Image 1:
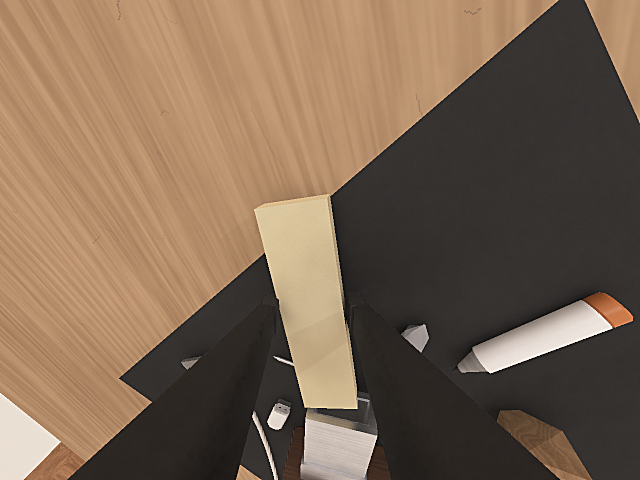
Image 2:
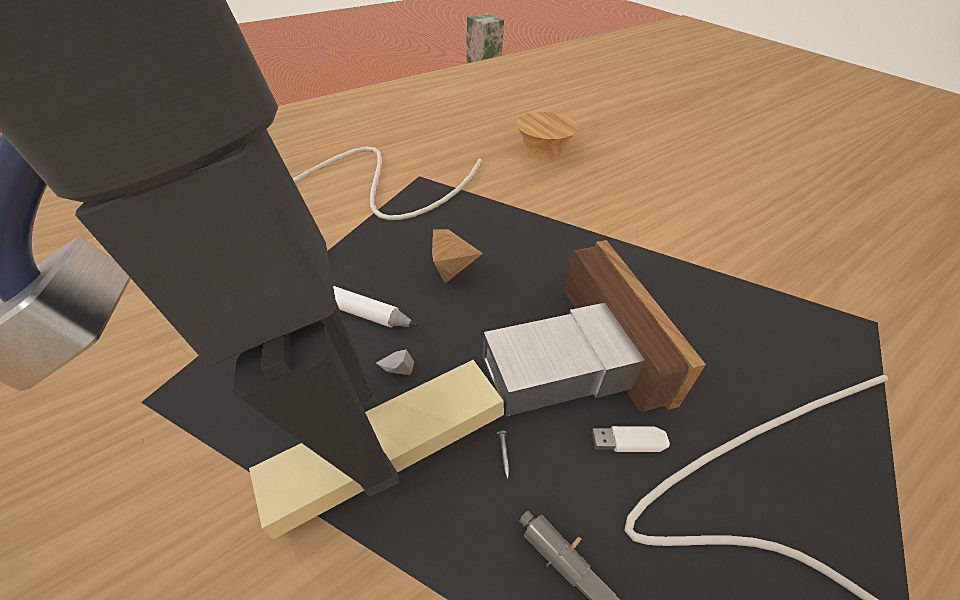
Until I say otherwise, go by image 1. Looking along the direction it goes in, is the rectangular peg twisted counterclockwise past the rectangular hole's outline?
Yes.

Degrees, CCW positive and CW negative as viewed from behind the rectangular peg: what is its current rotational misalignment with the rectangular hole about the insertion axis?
3°

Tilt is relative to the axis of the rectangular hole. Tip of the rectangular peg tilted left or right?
Right

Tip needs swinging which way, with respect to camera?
Away from the camera.

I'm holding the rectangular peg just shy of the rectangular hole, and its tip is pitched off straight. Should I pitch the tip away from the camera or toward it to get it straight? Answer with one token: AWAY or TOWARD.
AWAY

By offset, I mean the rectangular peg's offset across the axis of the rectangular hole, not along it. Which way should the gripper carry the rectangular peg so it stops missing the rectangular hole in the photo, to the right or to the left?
It should carry it to the right.

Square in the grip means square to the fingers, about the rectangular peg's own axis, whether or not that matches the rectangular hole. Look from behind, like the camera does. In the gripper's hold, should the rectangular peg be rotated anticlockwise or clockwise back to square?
It should be rotated anticlockwise by 8 degrees.
